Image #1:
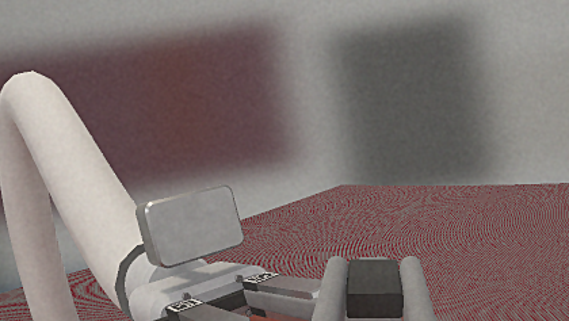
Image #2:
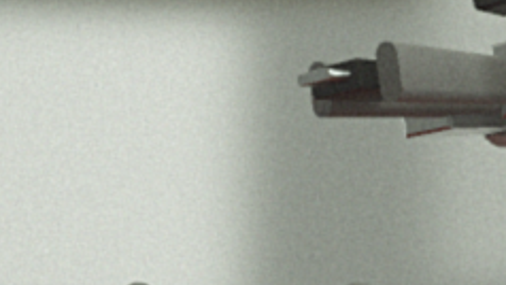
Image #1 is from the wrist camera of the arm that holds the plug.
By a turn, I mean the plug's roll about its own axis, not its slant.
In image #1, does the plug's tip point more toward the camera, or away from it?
away
